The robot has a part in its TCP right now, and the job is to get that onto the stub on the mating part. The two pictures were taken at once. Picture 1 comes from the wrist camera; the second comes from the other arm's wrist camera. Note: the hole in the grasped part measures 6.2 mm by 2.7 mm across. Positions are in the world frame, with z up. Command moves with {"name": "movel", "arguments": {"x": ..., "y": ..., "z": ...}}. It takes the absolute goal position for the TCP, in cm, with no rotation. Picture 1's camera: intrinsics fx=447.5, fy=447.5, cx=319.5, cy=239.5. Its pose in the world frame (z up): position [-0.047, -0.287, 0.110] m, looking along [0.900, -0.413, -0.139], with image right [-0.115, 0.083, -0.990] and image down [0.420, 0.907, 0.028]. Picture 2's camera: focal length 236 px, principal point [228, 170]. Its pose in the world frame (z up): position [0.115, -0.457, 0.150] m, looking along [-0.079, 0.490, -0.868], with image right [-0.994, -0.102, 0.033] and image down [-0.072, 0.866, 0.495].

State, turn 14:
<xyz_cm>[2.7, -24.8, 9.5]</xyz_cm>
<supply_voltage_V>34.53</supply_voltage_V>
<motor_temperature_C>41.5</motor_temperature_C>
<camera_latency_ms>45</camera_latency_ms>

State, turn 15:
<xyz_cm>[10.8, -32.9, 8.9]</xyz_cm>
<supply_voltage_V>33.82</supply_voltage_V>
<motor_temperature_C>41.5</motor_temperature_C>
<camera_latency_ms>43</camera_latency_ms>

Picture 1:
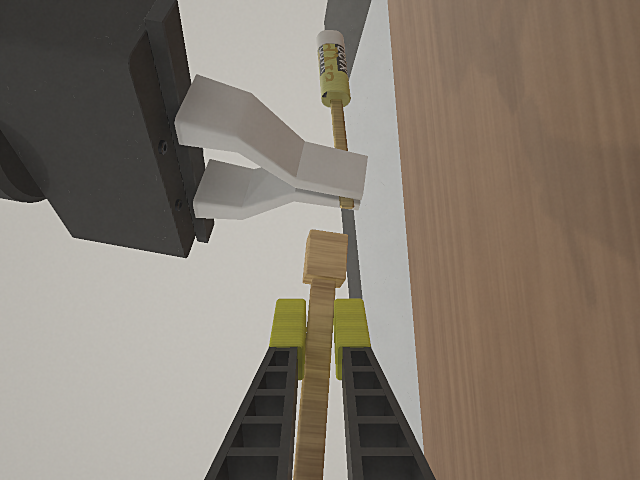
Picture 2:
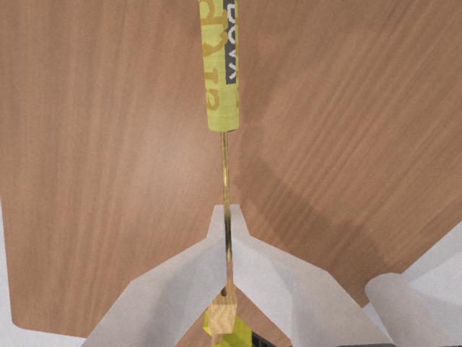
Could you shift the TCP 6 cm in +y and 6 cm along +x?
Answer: {"name": "movel", "arguments": {"x": 16.8, "y": -26.9, "z": 8.9}}
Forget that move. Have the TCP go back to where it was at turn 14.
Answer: {"name": "movel", "arguments": {"x": 2.7, "y": -24.8, "z": 9.5}}
